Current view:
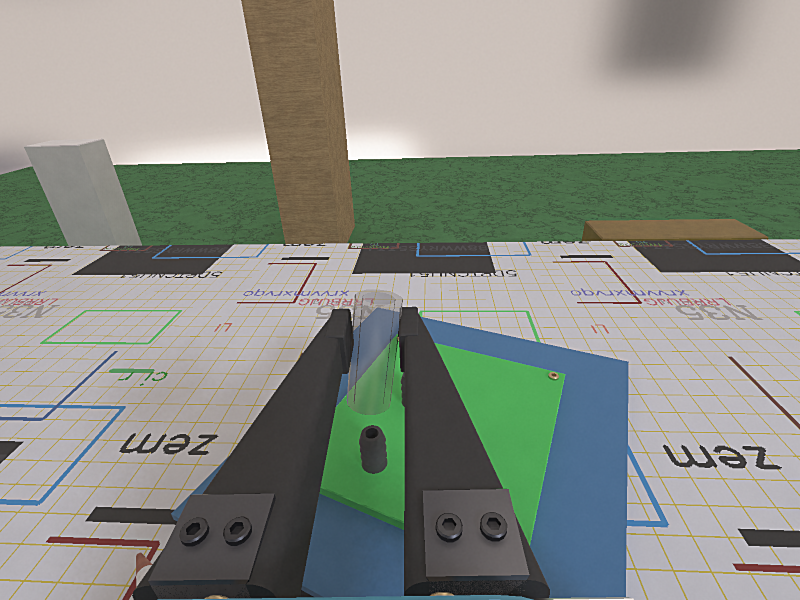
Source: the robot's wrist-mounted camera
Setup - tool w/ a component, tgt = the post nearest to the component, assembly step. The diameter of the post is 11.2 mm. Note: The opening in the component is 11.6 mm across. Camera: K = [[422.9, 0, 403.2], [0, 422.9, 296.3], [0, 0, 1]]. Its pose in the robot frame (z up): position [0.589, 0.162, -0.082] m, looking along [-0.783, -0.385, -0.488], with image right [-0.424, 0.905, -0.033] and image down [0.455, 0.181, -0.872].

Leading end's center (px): [368, 401]
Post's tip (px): [371, 433]
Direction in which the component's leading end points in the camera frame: [-0.11, 0.93, 0.36]
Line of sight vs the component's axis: 54°
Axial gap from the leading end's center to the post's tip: 17 mm
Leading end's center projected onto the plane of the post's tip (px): [371, 433]
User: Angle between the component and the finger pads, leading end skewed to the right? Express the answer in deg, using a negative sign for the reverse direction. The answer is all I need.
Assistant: -8
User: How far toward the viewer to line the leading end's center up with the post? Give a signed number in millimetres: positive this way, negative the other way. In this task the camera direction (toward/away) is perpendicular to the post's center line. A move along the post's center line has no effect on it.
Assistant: 0
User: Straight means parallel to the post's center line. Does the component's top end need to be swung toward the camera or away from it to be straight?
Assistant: The top end needs to be swung toward the camera.
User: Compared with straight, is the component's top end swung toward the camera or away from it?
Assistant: The top end is swung away from the camera.
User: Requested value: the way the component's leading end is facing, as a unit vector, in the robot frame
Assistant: [0.18, -0.07, -0.98]
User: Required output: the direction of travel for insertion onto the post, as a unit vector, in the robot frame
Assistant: [0.00, 0.00, -1.00]
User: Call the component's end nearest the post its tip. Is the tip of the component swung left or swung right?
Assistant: It's swung left.
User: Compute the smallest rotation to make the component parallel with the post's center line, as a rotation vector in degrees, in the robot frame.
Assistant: [4, 11, 0]
